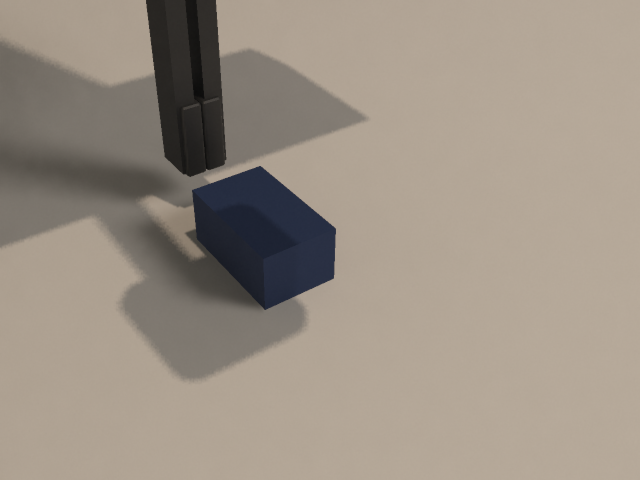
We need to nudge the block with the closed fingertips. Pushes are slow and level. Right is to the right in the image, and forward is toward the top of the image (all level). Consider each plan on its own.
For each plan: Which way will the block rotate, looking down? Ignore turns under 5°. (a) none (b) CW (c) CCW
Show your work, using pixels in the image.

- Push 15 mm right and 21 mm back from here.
Center of mass: (262, 234)
Path: (195, 160) to (239, 201)
The line of the push goes through the center of mass.
That leaves almost no lever to turn it.
Answer: a

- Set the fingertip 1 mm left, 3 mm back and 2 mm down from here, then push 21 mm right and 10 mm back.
Center of mass: (262, 234)
Path: (193, 171) to (262, 191)
Looking along the push, its line passes 16 mm left of the center of mass.
Pushing on the left turns it clockwise.
Answer: b

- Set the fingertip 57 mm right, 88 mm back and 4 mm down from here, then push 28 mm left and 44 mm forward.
Center of mass: (262, 234)
Path: (408, 397) to (286, 266)
Looking along the push, its line passes 1 mm left of the center of mass.
That leaves almost no lever to turn it.
Answer: a
